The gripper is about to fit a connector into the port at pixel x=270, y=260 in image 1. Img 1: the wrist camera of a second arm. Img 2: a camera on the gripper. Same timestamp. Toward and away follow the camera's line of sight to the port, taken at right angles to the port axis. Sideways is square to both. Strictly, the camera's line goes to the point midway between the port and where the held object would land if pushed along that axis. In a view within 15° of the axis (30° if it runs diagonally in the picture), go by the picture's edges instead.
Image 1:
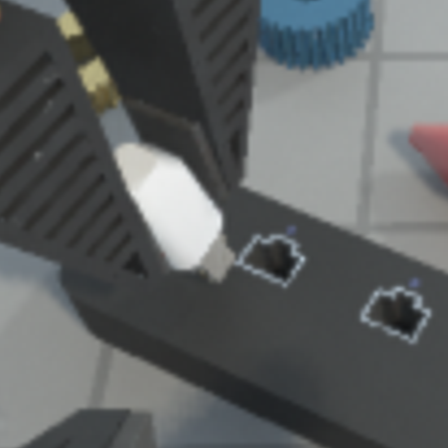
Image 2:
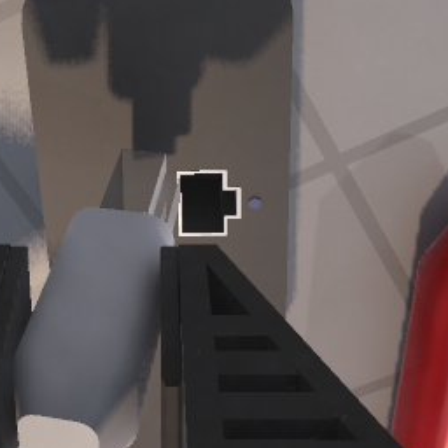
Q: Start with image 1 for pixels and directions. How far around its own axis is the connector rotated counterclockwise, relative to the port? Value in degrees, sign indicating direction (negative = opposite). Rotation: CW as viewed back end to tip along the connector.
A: -2
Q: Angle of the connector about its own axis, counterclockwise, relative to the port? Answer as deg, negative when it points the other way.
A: -2
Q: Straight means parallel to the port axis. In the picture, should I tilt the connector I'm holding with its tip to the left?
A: Yes
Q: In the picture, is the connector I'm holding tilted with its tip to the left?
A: No
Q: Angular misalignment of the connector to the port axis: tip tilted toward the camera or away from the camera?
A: away
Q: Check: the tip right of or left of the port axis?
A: left
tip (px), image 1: [205, 259]
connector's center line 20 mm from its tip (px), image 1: [175, 223]
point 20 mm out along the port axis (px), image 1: [255, 210]
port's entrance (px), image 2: [202, 203]
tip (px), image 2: [144, 181]
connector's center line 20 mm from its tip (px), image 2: [114, 274]
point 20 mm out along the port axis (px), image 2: [209, 291]
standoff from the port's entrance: 6.8 mm
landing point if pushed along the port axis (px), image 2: [145, 155]
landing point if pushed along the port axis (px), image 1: [211, 275]
